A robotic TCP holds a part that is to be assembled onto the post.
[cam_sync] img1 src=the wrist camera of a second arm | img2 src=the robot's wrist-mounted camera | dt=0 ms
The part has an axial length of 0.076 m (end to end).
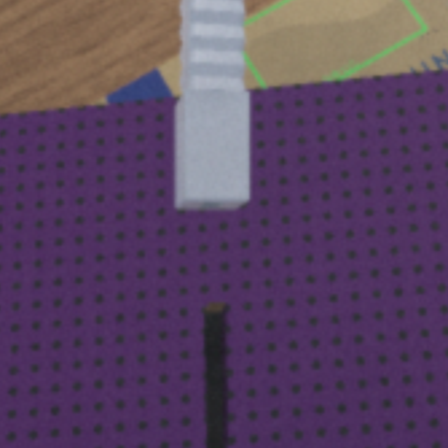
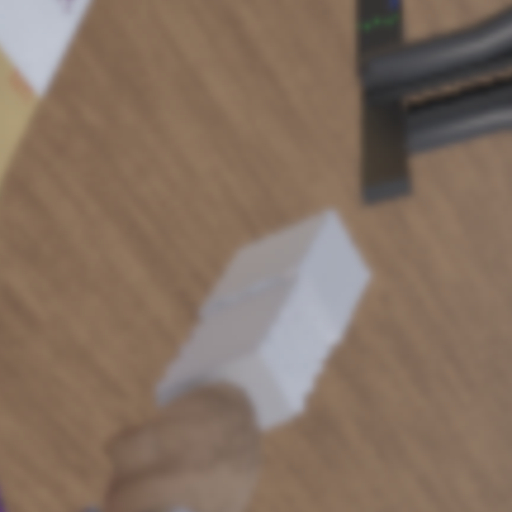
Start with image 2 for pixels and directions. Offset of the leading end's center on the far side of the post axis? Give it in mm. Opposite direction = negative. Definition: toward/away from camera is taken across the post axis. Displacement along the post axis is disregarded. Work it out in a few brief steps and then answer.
Image 2: leading end at [303, 262], post at [386, 192]
Image 1: leading end at [211, 205], post at [215, 306]
Let g be the gap along the axis, d the offset away from image 2's camera, and s the offset to the right in image 2
s ≈ -9.8 mm
In image 2 it looks 7.9 mm out along the axis: 0.34 g + 0.94 d + 0.06 s = 7.9
In image 1 it looks 15.2 mm out along the axis: 0.98 g + 0.08 d - 0.2 s = 15.2
Solving: g = 13.2 mm, d = 4.3 mm
=> 4.3
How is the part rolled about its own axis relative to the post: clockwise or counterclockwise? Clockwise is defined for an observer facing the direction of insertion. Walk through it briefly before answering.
Across its leading end, its midline runs from [284, 228] to [322, 296]
Matched to the post, that would run from [294, 226] to [313, 299]
So it's rolled about 15° counterclockwise
=> counterclockwise
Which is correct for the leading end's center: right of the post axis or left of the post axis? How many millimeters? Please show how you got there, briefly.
Leading end at [303, 262], post at [386, 192]
Gap along the axis ≈ 13.2 mm
Pushed straight on, it lands at [307, 222]
Its miss has a component of 78.3 px left
Scale that way ≈ 7.99 px/mm
Offset = 78.3 / 7.99 = 9.8 mm
=> left, 9.8 mm
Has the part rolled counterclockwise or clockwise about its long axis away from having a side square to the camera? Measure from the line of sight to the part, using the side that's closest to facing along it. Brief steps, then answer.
Across its leading end, its midline runs from [284, 228] to [322, 296]
Square to the camera, that would run from [269, 242] to [338, 283]
So it's rolled about 34° clockwise
=> clockwise
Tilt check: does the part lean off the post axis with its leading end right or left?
right
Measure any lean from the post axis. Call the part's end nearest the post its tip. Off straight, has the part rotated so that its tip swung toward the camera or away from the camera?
Toward the camera
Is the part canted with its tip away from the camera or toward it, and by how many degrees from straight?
Tip toward the camera, 4°
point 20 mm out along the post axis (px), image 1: [212, 165]
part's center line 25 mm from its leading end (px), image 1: [211, 41]
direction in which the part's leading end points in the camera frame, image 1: [0.01, 0.99, -0.10]
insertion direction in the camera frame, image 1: [0.01, 0.99, 0.11]
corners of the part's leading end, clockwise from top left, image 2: [237, 249], [333, 207], [371, 276], [275, 316]
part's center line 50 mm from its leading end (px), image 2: [174, 493]
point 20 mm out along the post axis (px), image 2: [388, 253]
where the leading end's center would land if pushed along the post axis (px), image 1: [213, 291]
